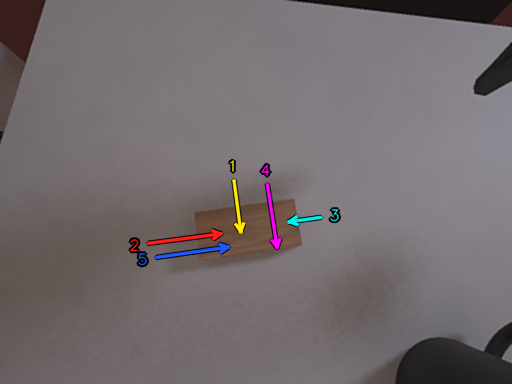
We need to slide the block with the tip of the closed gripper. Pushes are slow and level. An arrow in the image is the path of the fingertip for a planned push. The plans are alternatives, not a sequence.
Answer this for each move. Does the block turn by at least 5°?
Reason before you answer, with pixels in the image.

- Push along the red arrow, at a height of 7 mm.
Center of mass: (248, 229)
Path: (148, 243) to (220, 233)
The line of the push goes through the center of mass.
That leaves almost no lever to turn it.
Answer: No.

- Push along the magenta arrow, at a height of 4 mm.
Center of mass: (248, 229)
Path: (267, 184) to (277, 247)
Looking along the push, its line passes 20 mm left of the center of mass.
Pushing on the left turns it clockwise.
Answer: Yes.
